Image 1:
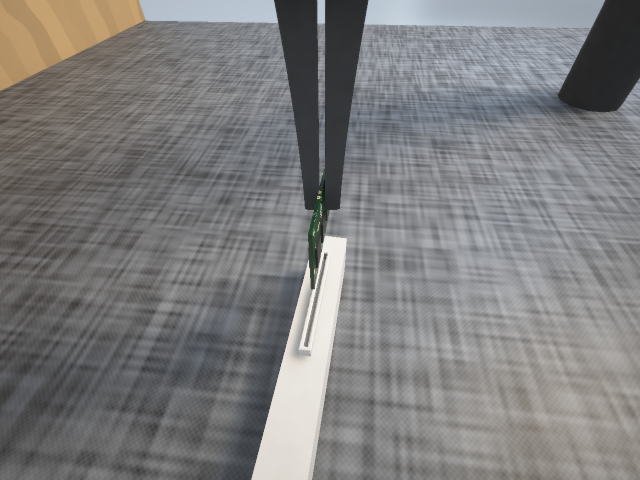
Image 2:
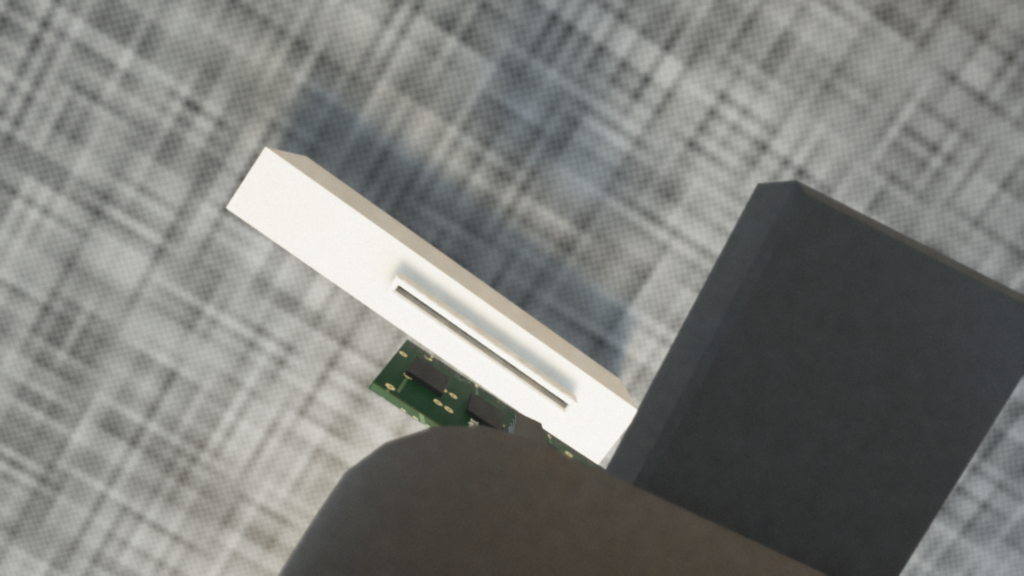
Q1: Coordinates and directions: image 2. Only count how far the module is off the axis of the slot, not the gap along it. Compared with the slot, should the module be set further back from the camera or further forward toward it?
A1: Further forward
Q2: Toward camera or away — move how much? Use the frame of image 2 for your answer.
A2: 7 mm toward the camera.
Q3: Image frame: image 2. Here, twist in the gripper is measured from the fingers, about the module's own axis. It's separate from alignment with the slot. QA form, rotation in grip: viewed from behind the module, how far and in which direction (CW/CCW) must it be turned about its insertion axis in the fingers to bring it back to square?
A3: 8.4° CCW
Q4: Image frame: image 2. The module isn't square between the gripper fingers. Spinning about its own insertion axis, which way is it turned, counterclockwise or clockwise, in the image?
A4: clockwise
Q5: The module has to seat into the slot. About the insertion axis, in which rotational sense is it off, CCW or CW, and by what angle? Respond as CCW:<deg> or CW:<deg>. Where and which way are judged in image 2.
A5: CCW:1.6
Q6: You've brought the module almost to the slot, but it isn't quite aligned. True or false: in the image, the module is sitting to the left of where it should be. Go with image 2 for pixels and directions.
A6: False
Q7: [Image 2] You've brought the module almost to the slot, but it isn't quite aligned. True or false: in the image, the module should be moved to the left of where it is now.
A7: True
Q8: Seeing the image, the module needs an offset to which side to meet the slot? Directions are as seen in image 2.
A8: The left
